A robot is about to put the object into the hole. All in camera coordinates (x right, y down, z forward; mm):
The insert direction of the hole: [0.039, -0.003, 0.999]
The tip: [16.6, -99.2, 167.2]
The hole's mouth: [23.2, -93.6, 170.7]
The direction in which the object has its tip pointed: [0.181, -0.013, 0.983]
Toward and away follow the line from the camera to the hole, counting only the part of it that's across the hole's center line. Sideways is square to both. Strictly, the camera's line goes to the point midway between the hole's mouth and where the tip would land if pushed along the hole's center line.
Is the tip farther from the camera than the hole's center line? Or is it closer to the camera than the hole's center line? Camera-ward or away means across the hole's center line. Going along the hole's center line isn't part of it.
farther

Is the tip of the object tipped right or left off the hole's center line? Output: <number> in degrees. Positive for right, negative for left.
8

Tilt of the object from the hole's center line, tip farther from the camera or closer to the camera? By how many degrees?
farther, 2°

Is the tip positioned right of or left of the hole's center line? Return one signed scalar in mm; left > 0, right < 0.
7
